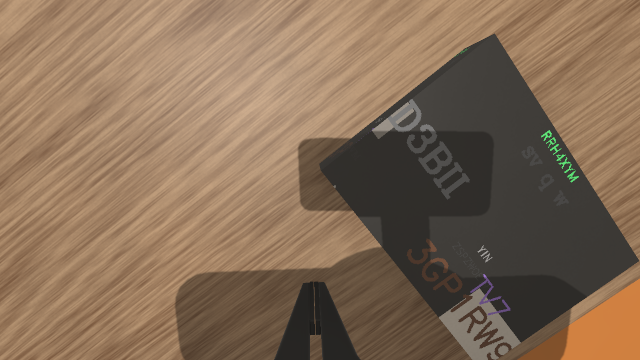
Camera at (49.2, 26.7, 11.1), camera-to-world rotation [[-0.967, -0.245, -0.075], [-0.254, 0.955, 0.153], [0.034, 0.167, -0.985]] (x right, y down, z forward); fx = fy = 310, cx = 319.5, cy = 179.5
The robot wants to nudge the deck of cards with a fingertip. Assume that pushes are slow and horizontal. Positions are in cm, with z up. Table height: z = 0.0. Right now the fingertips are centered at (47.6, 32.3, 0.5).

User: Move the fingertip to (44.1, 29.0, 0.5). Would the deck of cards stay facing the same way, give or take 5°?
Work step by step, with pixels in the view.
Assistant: The push goes from (313, 287) to (432, 225).
In the view, it goes mostly right.
The center of mass is at (472, 210). Projected to the push's height, it's at (466, 207).
The push's line passes through the center of mass.
Pushing right, through the center of mass, slides it with almost no turn.
Answer: Yes.

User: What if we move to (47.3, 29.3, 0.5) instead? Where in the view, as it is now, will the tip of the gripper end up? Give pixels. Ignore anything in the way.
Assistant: (343, 211)

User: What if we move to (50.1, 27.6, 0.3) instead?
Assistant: (277, 145)

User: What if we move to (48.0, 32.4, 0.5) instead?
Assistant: (302, 287)
